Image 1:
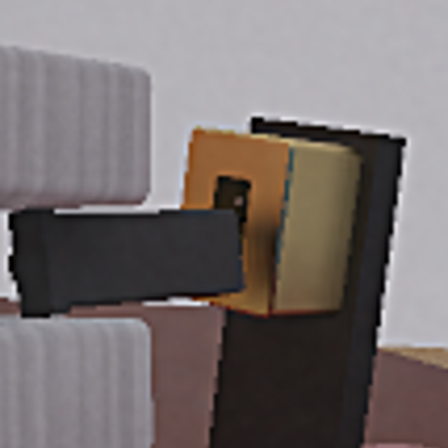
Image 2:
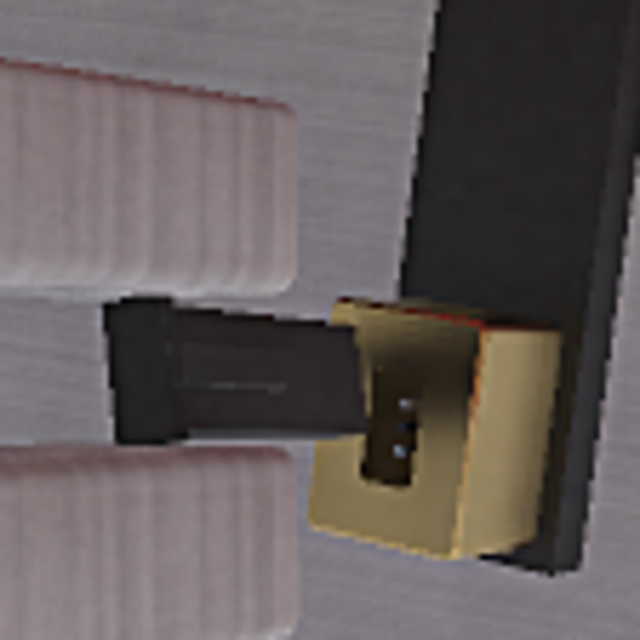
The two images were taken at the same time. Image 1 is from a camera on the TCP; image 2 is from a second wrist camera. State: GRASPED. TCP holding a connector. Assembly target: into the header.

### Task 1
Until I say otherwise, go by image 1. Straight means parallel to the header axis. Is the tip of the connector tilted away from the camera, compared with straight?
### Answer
No
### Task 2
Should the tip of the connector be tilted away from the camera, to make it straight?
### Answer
Yes
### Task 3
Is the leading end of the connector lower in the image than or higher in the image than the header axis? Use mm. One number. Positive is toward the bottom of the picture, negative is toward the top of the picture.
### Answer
+3.6
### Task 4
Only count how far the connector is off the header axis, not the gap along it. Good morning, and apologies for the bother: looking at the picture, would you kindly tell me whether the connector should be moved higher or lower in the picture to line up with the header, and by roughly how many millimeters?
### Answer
Higher, by 3.6 mm
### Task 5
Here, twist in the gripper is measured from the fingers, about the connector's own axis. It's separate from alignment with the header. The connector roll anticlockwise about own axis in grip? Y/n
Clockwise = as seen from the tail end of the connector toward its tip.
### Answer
Yes
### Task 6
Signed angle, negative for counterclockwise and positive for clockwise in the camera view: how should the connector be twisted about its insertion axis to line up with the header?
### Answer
18°
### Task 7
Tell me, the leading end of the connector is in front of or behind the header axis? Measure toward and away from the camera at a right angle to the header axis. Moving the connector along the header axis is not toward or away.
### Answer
In front
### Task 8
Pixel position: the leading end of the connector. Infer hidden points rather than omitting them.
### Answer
(227, 252)
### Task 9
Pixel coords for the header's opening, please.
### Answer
(228, 219)
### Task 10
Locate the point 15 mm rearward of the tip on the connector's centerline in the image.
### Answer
(127, 257)
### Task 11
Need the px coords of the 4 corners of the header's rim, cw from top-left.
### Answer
(216, 174), (251, 179), (240, 266), (205, 258)
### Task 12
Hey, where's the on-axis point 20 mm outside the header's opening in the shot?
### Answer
(103, 213)
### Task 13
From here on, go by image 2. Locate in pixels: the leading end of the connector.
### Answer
(340, 382)
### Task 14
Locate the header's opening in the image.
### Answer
(391, 427)
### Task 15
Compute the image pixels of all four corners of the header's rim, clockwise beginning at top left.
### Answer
(373, 365), (425, 374), (410, 491), (359, 479)
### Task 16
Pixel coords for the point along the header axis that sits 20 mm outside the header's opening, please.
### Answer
(246, 437)
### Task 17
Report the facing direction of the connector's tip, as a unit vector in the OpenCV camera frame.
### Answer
[0.38, 0.01, 0.92]
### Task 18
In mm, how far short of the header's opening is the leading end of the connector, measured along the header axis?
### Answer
3.4 mm
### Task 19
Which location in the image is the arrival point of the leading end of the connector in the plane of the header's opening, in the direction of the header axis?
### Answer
(363, 382)
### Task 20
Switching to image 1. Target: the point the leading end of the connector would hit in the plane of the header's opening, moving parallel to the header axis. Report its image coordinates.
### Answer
(247, 253)
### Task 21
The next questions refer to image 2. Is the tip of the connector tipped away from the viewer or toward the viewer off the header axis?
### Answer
Away
